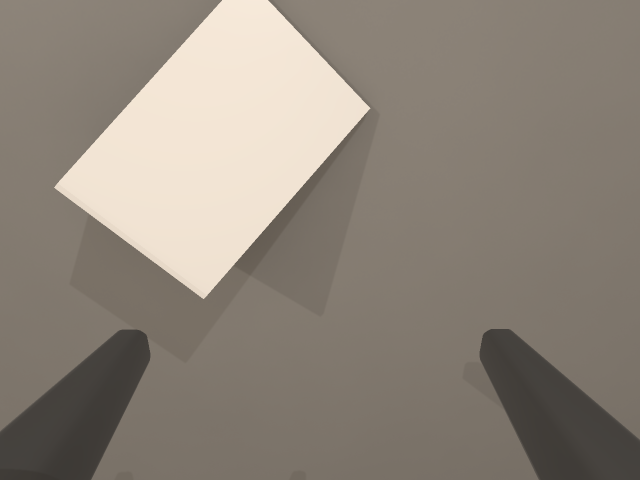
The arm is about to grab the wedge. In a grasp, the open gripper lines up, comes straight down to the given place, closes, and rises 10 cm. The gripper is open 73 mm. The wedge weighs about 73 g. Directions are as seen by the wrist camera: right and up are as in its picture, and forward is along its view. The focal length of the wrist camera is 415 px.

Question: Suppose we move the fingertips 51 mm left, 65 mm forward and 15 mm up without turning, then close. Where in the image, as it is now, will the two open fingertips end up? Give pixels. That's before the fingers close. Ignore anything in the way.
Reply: (84, 262) and (278, 262)

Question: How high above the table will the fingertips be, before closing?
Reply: 13 mm

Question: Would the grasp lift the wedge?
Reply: No.

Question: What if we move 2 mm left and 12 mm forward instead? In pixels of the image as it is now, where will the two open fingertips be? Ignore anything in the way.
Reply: (162, 332) and (455, 332)
